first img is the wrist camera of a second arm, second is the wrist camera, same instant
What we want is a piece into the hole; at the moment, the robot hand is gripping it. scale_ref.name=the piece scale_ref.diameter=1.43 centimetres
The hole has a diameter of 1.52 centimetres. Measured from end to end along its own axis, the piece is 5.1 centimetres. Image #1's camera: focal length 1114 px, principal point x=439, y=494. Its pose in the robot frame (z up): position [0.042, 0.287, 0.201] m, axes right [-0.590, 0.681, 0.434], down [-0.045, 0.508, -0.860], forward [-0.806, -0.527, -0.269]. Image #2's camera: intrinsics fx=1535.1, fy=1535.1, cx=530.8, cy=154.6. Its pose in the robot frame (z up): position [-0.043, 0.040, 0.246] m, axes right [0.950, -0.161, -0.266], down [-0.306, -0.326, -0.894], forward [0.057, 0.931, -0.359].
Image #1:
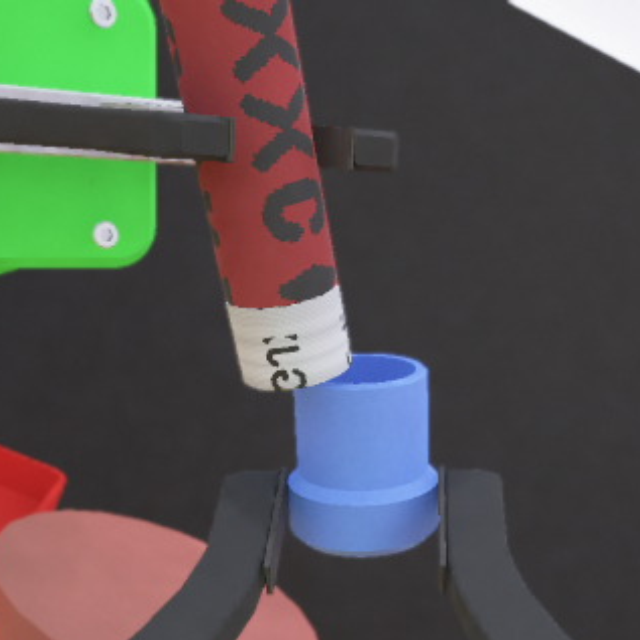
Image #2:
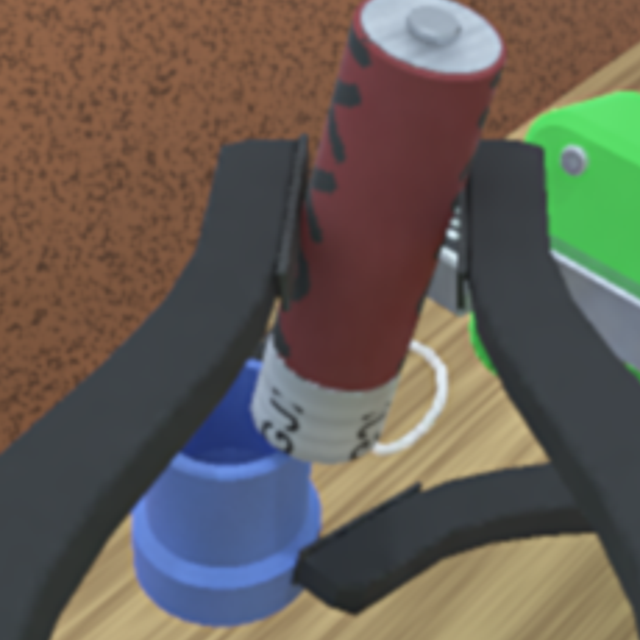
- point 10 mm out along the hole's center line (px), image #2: x=230, y=345
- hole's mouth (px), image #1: x=360, y=369
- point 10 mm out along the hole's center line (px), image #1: x=358, y=295

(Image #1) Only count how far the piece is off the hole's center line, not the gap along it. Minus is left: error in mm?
-8.3 mm
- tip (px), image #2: x=317, y=416
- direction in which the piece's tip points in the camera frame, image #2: [-0.28, 0.79, 0.55]
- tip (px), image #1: x=298, y=371
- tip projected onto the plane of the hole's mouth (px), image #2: x=317, y=423

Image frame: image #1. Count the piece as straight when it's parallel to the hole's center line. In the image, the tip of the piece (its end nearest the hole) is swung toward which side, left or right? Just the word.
right

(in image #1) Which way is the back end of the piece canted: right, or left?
It's canted left.

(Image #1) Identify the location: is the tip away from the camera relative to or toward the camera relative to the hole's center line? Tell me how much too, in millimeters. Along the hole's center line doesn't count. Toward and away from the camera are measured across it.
toward, 4.7 mm

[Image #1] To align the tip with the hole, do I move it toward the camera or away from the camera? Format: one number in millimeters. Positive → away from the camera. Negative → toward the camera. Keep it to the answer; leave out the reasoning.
4.7
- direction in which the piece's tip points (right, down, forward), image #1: [0.13, 0.88, 0.45]
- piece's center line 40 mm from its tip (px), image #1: x=233, y=47

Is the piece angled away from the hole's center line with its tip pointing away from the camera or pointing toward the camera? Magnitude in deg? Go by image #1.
away, 5.2 degrees

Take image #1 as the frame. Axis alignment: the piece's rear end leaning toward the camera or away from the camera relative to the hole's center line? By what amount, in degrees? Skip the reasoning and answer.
toward, 5.2 degrees
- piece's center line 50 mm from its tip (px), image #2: x=431, y=31
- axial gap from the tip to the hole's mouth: 1.1 mm
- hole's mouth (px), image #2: x=229, y=413
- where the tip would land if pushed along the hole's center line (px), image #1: x=298, y=379

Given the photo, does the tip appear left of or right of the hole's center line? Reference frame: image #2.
right

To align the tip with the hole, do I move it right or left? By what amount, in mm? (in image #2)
left, 9.4 mm
